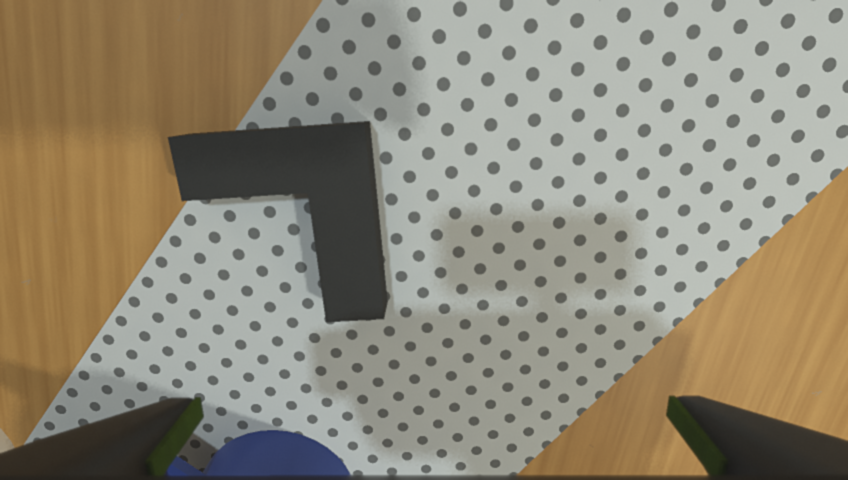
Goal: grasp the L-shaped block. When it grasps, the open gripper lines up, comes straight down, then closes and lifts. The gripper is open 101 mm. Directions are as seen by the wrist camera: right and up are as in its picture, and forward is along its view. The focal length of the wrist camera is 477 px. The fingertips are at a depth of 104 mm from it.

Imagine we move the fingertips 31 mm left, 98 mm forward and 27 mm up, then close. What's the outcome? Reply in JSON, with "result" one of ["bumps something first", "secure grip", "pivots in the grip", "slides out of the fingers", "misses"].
{"result": "secure grip"}

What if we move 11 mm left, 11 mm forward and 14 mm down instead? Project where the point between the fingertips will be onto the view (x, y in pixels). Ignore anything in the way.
(385, 448)
